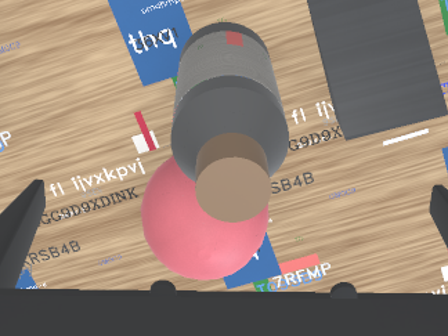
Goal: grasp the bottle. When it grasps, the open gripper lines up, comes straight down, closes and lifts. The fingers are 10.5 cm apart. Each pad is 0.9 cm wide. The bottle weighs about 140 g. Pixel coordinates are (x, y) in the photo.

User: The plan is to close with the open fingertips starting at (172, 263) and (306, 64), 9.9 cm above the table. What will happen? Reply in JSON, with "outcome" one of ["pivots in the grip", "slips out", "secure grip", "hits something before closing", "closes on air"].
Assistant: {"outcome": "secure grip"}
